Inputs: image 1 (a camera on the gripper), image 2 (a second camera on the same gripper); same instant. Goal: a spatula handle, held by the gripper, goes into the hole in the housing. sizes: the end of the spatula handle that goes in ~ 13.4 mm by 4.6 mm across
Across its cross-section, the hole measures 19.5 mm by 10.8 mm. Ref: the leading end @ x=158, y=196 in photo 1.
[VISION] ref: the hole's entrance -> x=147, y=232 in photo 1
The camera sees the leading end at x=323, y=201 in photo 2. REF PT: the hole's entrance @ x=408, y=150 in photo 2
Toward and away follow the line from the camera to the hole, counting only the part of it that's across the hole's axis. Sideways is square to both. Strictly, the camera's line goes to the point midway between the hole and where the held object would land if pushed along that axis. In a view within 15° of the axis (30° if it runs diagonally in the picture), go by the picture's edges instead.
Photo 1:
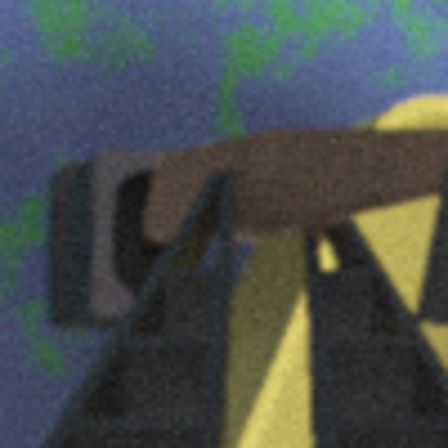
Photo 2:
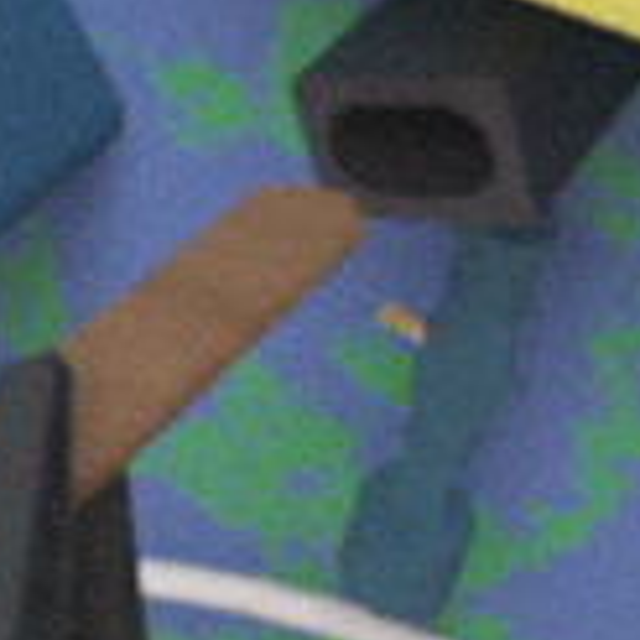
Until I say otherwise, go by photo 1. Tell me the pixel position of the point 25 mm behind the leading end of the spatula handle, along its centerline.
x=210, y=190
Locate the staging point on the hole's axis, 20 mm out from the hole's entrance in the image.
x=170, y=223
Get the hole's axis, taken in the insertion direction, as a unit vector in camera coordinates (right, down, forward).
[-0.24, 0.15, 0.96]
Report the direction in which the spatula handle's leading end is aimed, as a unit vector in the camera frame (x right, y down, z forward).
[-0.34, 0.10, 0.94]
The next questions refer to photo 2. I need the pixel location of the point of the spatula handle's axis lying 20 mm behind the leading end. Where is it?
x=220, y=290
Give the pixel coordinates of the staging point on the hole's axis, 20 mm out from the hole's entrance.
x=314, y=253
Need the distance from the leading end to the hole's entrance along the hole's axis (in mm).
10 mm
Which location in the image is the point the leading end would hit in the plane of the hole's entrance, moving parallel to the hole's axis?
x=371, y=151
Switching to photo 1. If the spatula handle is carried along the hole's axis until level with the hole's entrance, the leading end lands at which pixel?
x=147, y=202
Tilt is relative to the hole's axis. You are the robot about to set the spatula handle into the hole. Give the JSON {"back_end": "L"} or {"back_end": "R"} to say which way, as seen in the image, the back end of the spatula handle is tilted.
{"back_end": "R"}
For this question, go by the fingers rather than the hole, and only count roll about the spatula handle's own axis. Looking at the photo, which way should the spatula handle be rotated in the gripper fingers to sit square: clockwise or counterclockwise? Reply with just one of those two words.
counterclockwise
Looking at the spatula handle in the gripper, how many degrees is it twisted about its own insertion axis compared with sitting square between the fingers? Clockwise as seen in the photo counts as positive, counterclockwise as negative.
14°
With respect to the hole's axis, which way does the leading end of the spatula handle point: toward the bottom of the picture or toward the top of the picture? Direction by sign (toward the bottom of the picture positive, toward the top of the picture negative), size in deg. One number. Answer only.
-3
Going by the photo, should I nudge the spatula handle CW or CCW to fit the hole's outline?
Nudge it 13° CCW.
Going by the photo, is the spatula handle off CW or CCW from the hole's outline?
It's off 13° CW.
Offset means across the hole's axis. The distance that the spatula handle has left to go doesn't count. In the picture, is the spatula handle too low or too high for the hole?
It's too high in the picture.
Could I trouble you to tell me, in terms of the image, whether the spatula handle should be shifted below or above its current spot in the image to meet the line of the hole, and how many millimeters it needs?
Below, 5 mm
